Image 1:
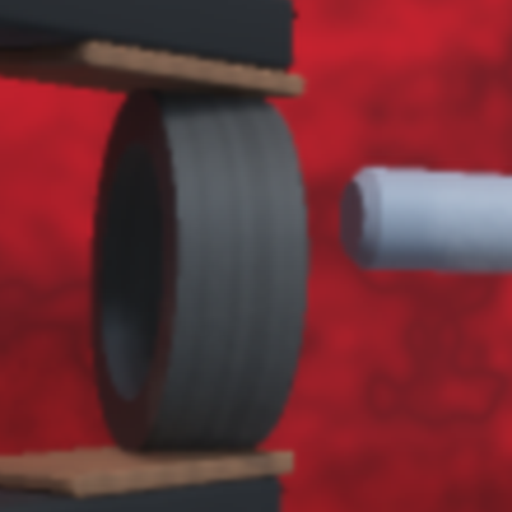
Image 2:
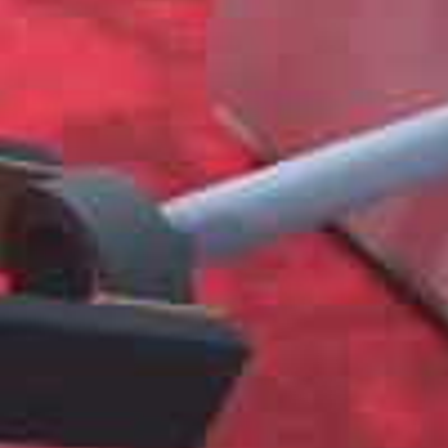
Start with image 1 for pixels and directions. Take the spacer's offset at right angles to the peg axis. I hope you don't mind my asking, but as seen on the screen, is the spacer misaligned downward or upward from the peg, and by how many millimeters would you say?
Downward, 5.1 mm
